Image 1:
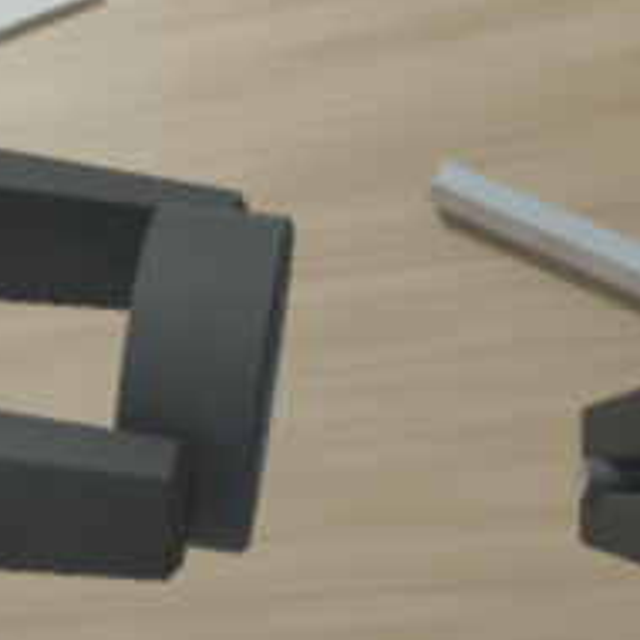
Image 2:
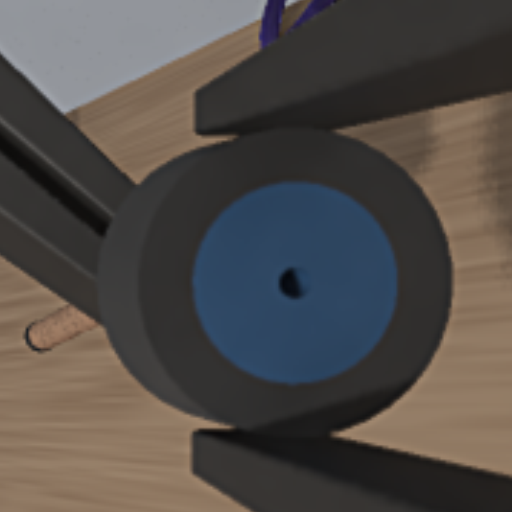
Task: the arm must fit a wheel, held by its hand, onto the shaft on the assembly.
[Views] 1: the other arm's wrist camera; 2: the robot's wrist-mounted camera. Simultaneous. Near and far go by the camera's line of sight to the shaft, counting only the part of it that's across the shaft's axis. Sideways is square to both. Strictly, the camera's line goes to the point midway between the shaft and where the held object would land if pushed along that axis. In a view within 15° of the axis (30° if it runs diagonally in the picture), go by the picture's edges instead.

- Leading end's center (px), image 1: x=271, y=388
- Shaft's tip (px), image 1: x=580, y=476
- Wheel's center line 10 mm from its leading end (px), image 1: x=177, y=376
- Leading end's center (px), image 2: x=235, y=282
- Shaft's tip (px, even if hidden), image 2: x=168, y=271
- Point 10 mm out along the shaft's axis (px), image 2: x=197, y=256
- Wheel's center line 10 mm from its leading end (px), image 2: x=278, y=282
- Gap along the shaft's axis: 31 mm
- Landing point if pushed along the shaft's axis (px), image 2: x=138, y=324
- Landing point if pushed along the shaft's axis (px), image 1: x=572, y=383
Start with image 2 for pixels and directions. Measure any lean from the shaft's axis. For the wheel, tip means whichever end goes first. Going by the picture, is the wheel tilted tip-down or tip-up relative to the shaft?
tip-up
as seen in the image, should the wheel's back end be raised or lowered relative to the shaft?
it should be raised.
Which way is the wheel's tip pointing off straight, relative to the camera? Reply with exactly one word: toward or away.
away
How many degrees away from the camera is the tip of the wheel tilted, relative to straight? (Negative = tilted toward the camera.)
5°
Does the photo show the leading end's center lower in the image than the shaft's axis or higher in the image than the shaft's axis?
Lower
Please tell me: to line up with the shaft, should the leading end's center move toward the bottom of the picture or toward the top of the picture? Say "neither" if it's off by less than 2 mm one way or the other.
Up
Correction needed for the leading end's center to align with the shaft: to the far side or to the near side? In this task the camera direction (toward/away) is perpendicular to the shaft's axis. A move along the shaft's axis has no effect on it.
Far side
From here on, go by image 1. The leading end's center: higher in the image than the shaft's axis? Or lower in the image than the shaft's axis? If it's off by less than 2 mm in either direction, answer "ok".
Higher
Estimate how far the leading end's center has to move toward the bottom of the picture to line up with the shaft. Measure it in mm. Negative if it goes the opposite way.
10
